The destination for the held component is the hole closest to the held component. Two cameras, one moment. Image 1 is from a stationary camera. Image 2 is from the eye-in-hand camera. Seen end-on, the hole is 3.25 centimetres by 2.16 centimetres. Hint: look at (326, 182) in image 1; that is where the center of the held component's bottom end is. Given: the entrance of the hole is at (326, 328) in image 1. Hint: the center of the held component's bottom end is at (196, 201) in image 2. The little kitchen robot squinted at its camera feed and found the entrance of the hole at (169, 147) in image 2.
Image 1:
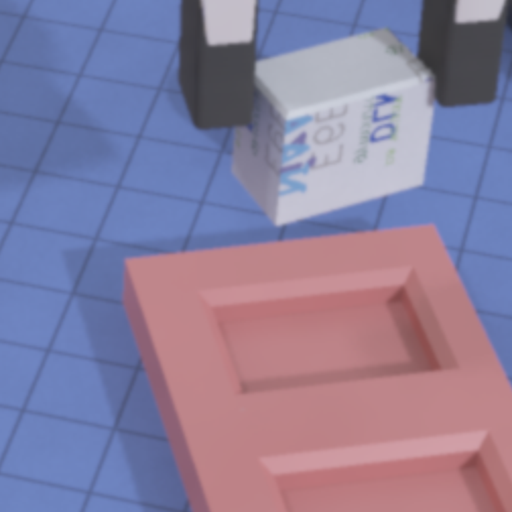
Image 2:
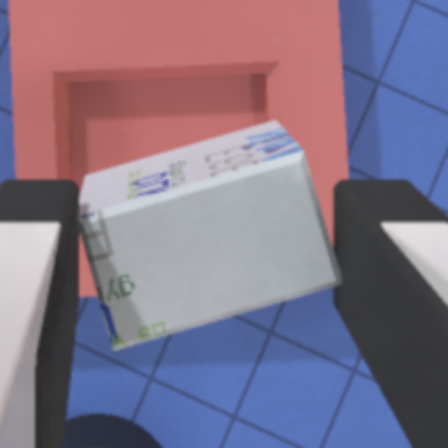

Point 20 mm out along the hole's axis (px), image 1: (337, 232)
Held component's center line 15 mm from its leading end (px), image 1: (335, 103)
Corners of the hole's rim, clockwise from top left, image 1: (211, 297), (404, 275), (443, 361), (244, 385)
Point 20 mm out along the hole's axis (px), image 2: (174, 175)
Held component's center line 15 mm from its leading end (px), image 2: (204, 235)
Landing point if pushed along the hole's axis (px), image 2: (184, 155)
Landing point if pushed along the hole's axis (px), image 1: (310, 324)

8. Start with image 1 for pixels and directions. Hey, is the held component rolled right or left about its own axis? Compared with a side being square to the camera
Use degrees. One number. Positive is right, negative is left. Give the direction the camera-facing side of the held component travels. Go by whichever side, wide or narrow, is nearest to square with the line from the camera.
33

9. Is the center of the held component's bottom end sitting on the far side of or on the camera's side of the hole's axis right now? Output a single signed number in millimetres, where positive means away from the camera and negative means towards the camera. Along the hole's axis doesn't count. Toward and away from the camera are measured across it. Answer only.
0.6

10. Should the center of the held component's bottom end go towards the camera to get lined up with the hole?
Yes

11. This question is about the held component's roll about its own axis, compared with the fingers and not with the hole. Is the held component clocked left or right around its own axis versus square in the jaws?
Right

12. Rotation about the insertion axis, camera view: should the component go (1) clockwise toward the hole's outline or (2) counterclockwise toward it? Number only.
1

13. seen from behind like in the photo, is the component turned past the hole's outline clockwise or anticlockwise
anticlockwise

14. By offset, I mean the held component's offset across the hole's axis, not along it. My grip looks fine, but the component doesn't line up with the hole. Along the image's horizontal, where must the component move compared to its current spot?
To the right of it.

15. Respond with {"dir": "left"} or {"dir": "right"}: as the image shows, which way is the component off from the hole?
{"dir": "left"}

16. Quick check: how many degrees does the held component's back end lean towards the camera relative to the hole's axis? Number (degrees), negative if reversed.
0
